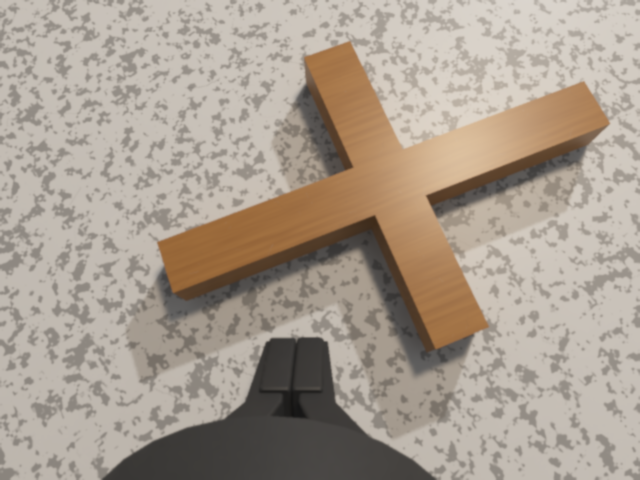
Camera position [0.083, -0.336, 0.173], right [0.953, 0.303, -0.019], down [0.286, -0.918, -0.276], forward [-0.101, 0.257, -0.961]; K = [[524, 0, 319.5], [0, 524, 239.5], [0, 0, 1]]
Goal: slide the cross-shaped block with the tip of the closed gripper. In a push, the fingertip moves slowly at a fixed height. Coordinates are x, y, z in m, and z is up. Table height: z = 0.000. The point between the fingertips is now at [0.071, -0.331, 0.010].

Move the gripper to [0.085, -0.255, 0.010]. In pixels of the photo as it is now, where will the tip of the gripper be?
[407, 153]

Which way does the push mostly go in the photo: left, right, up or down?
up

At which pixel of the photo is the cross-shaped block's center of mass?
[386, 190]

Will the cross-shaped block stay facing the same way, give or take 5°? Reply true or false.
true

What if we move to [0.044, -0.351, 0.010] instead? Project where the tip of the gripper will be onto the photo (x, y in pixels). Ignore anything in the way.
[190, 397]

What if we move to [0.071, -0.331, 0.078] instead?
[274, 340]

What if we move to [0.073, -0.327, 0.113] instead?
[268, 283]

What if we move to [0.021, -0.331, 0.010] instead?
[146, 311]

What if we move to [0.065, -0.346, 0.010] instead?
[261, 403]
